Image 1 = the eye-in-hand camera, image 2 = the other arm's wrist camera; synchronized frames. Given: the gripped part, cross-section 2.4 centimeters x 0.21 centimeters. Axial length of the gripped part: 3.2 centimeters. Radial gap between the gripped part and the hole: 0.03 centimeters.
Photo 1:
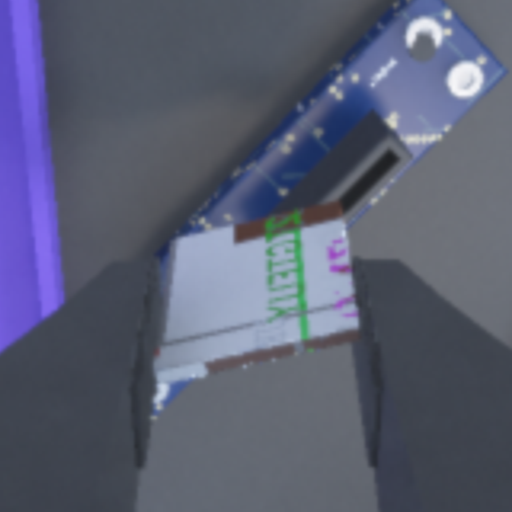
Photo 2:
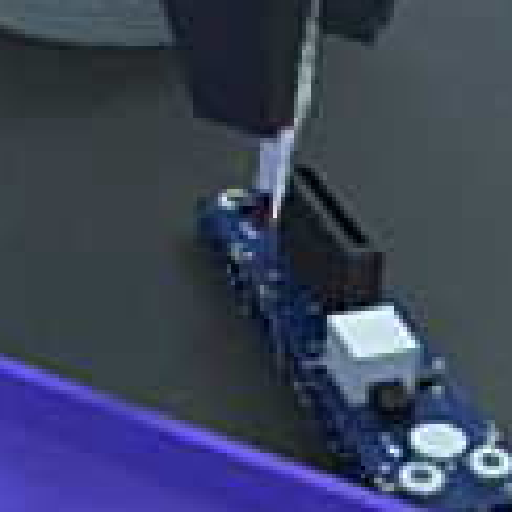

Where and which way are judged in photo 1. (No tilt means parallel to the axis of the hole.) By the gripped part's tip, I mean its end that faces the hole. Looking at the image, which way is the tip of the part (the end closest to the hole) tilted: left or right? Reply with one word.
right
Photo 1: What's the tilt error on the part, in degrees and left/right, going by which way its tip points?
6° right
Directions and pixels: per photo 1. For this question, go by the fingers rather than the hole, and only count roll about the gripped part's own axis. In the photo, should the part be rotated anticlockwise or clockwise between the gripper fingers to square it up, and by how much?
It should be rotated 15° clockwise between the fingers.
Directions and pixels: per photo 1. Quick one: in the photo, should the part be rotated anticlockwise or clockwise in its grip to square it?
It should be rotated clockwise in its grip.
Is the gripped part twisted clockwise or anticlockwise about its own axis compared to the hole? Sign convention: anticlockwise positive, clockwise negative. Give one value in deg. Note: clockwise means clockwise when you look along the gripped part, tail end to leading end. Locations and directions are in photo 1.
-31
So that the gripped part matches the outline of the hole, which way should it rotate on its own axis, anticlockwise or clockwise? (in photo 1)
Anticlockwise
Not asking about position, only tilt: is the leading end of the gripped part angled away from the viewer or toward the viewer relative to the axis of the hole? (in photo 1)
Toward
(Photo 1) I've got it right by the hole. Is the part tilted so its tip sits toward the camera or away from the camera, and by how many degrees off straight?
Tip toward the camera, 4°
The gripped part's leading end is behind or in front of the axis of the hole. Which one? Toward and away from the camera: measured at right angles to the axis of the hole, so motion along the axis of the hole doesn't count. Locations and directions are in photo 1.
In front
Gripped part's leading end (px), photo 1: (256, 226)
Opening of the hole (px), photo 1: (335, 212)
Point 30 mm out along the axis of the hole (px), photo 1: (372, 300)
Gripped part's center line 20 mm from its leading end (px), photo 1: (256, 301)
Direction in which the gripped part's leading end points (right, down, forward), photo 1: [0.00, -0.56, 0.83]
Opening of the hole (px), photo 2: (330, 204)
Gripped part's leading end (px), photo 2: (281, 179)
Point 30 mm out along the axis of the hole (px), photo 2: (340, 6)
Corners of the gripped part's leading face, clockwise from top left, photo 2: (290, 131), (305, 134), (270, 231), (254, 228)
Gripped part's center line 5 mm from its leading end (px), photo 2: (284, 147)
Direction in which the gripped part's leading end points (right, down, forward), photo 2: [0.00, 0.80, 0.60]
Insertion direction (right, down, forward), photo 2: [0.03, 0.86, 0.50]
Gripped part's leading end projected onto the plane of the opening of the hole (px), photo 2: (278, 238)
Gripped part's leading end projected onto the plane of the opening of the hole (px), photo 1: (250, 203)
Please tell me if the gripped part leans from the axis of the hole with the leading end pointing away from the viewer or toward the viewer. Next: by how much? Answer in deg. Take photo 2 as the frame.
6° away
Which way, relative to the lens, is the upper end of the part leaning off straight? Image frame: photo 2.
Toward the lens
